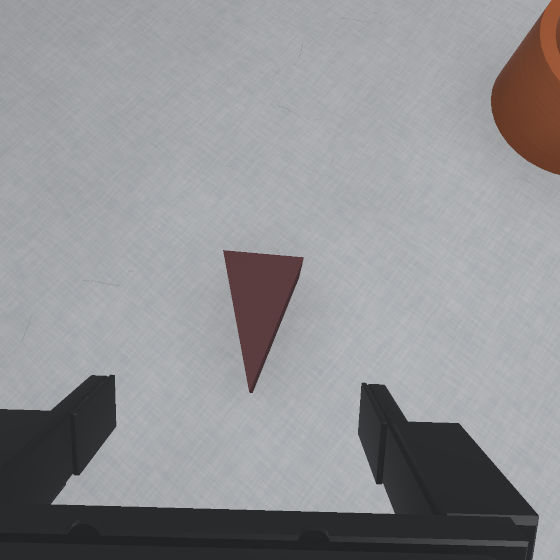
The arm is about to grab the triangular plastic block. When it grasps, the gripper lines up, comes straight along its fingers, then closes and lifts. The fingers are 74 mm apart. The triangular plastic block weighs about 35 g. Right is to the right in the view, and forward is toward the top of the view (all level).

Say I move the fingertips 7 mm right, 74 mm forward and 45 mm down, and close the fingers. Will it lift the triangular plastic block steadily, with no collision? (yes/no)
no

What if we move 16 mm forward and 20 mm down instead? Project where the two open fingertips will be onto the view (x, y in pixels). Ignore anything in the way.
[141, 353] and [345, 360]

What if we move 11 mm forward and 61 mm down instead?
[167, 373] and [330, 378]

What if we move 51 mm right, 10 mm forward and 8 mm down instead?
[284, 368] and [505, 376]
